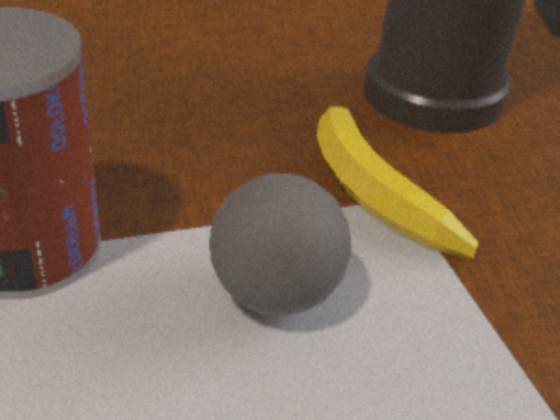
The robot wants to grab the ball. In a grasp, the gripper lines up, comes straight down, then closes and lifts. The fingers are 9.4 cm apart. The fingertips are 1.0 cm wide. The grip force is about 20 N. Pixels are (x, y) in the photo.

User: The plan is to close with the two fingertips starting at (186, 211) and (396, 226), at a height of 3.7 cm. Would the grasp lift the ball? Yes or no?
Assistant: Yes
